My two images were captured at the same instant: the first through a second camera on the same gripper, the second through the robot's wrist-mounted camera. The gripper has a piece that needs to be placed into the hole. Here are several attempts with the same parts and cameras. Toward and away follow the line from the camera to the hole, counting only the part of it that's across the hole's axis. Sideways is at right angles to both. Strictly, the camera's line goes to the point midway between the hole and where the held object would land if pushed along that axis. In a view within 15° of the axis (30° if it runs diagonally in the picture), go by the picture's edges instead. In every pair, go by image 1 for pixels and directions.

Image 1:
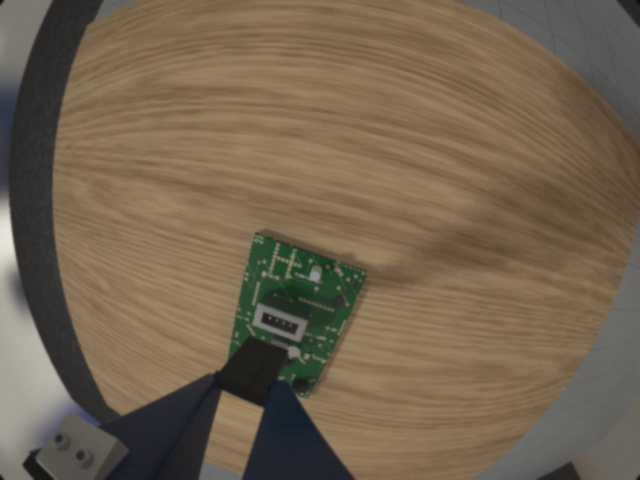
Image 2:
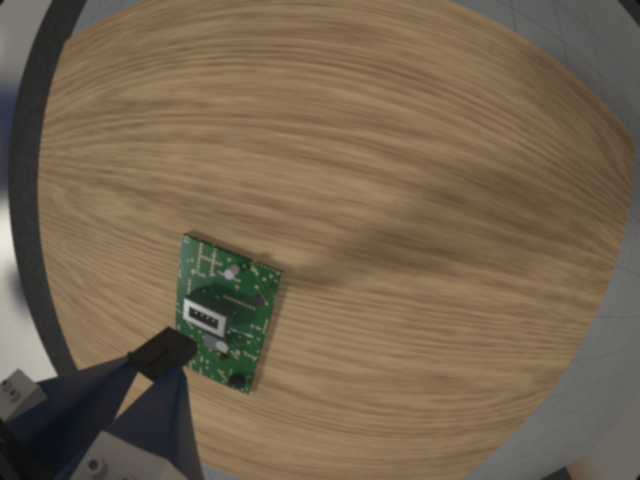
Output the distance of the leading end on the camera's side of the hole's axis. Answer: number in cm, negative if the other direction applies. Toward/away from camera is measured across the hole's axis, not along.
0.01
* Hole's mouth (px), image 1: (279, 323)
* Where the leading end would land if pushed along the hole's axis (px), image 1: (279, 323)

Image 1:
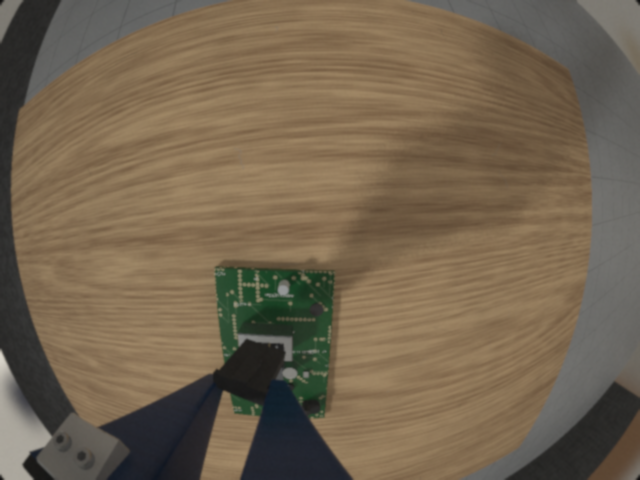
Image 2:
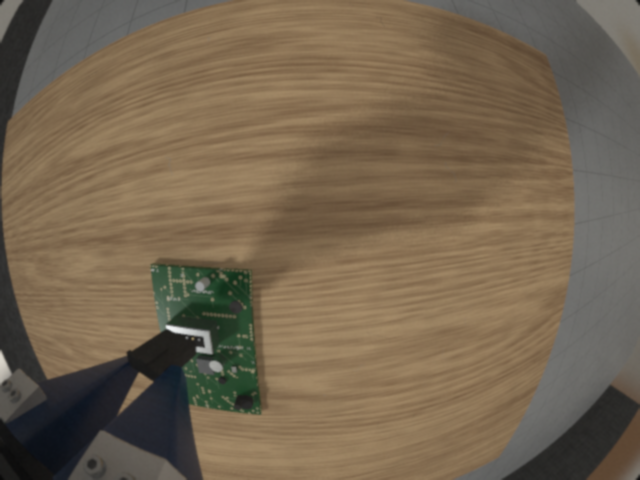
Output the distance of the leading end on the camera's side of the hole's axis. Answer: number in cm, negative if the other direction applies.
0.47
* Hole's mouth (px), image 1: (264, 348)
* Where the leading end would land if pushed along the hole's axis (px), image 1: (267, 339)

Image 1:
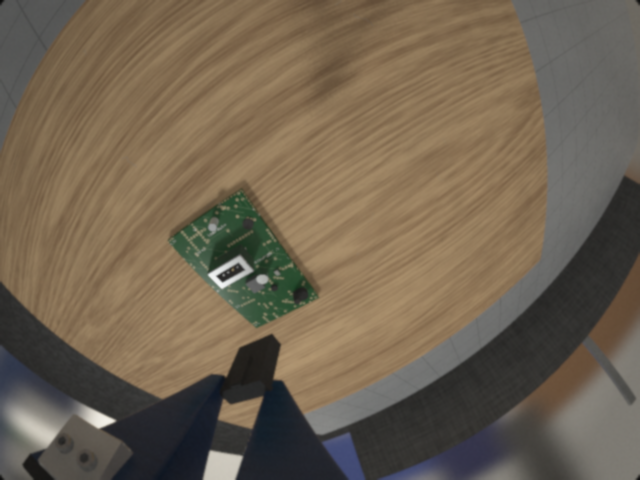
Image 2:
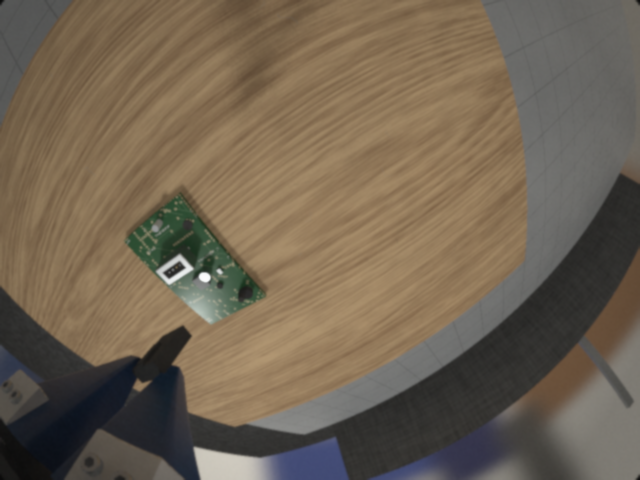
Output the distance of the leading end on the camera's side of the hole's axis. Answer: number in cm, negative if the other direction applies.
0.50
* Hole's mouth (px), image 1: (230, 273)
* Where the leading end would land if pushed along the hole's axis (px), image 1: (256, 266)

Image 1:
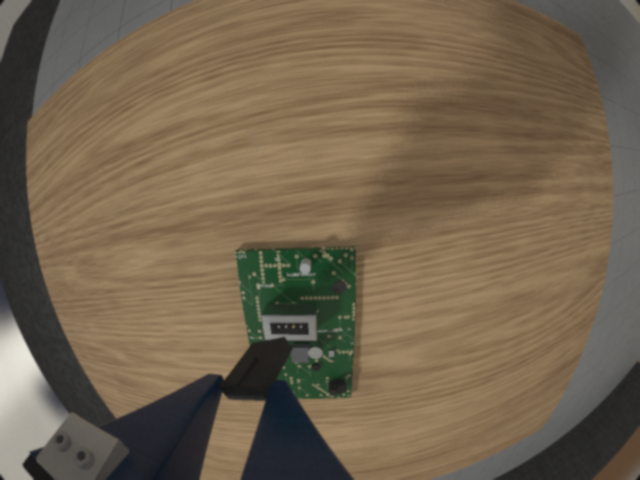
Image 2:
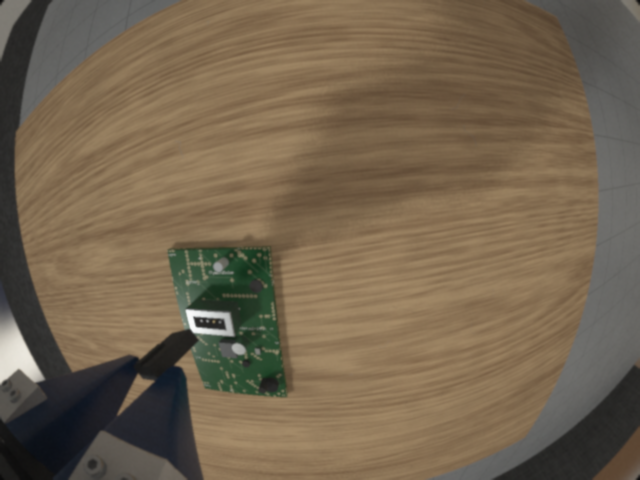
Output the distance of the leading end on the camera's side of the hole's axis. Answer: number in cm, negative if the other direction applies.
0.03
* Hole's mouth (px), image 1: (289, 328)
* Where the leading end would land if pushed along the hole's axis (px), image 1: (278, 325)

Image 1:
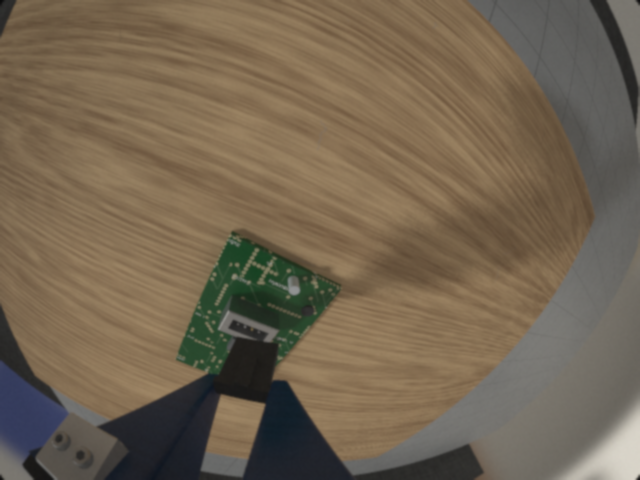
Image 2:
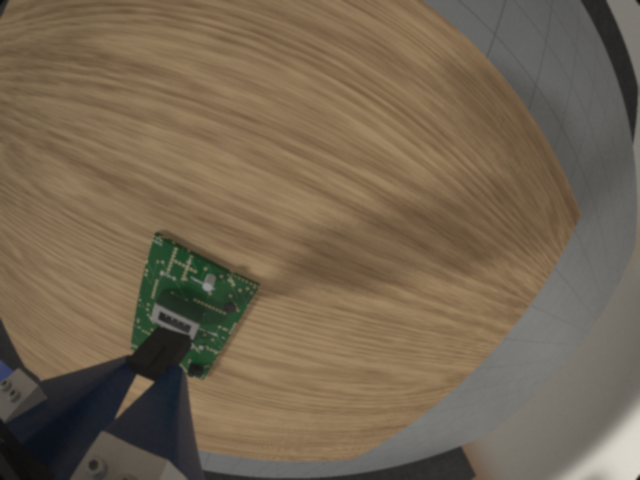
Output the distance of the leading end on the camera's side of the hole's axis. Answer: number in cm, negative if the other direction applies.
0.31
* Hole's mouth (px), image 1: (248, 331)
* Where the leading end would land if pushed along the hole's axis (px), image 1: (258, 326)
